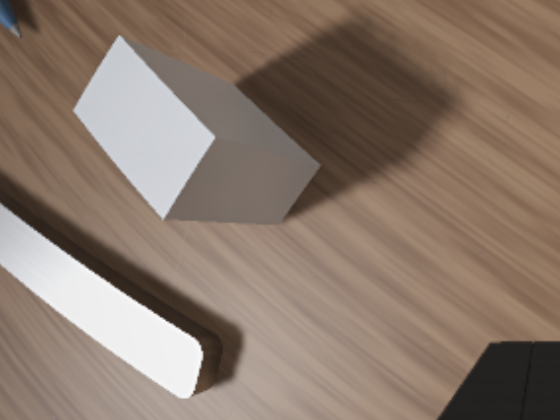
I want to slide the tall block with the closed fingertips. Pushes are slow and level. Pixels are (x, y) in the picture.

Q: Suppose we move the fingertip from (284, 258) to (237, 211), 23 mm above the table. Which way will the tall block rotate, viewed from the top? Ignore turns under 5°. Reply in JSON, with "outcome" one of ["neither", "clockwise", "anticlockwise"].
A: {"outcome": "clockwise"}
